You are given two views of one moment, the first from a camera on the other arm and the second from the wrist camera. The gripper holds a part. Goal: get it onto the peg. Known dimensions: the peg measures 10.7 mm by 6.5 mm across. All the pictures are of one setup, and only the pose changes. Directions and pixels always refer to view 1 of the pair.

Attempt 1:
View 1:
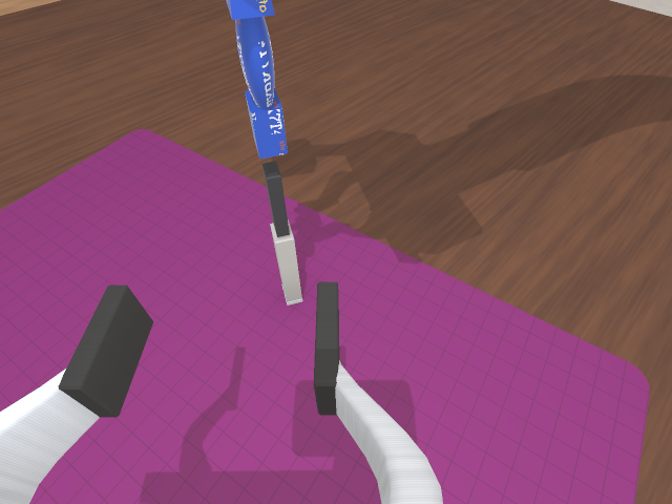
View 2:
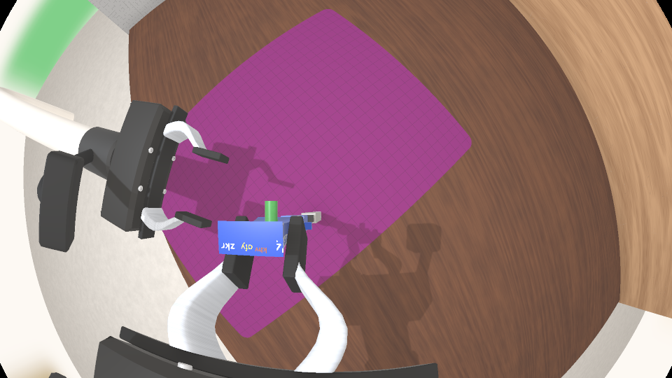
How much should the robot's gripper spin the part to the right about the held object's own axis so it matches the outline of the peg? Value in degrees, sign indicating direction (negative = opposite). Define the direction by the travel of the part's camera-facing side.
0
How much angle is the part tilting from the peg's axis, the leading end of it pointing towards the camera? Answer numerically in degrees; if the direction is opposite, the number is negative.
0
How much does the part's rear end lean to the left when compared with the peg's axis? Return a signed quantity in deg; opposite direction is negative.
0
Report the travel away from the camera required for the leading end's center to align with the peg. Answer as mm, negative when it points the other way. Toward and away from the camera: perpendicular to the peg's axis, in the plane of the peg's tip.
1.1
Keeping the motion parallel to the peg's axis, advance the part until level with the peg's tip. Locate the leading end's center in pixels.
(274, 168)
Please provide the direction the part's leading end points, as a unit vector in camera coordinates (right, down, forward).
[0.00, 0.61, 0.79]

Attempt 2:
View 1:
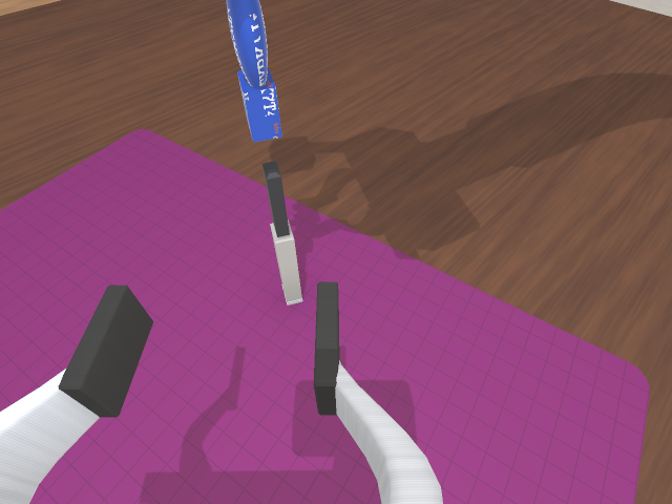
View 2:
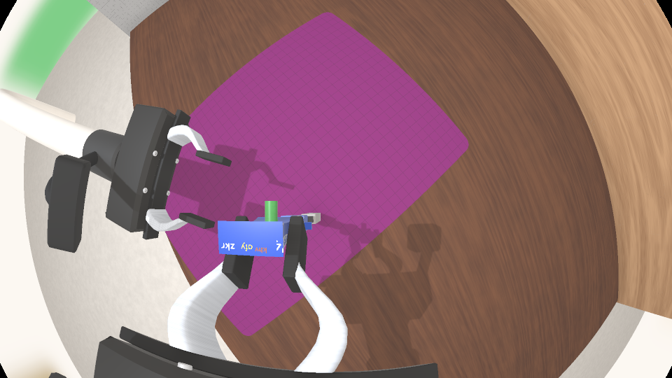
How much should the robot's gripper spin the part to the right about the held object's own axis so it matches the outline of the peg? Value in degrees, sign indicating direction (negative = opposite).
0
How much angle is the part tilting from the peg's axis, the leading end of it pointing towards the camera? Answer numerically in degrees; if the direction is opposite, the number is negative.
0
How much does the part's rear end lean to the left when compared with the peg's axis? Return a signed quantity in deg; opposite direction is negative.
0
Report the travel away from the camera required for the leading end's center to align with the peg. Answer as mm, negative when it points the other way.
0.0
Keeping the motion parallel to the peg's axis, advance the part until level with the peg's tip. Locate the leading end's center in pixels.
(271, 167)
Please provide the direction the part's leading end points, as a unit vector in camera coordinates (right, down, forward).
[0.00, 0.61, 0.79]

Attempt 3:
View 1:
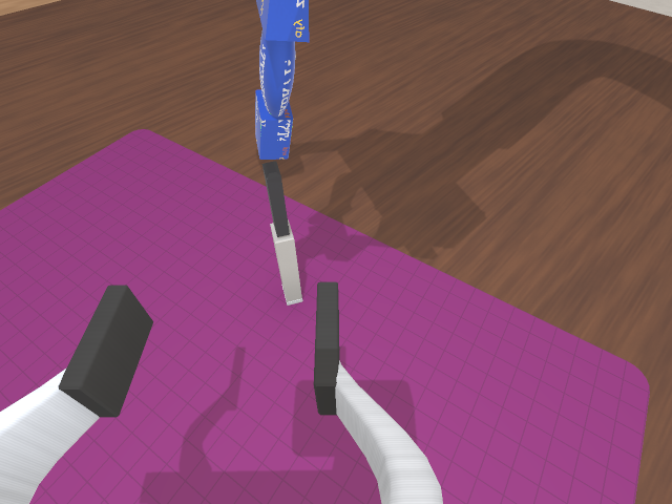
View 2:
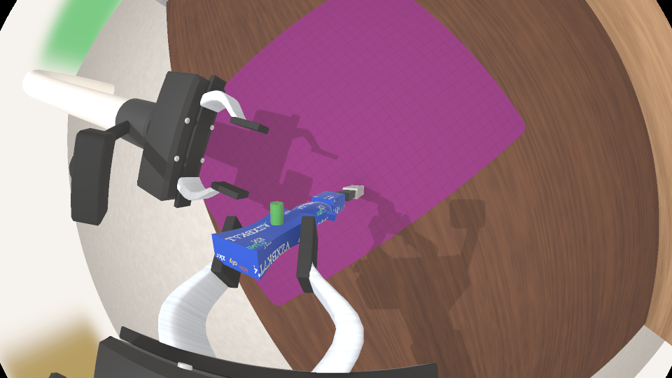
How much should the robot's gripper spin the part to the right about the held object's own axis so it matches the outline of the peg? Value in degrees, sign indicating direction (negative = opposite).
3
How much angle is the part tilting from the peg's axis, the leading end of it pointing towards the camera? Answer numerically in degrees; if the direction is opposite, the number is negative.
-10
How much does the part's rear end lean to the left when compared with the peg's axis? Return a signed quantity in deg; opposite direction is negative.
-9
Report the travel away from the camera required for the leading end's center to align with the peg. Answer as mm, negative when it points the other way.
2.5
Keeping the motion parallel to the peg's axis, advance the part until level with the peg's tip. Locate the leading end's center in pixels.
(275, 170)
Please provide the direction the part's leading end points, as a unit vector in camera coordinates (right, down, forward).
[-0.20, 0.49, 0.85]
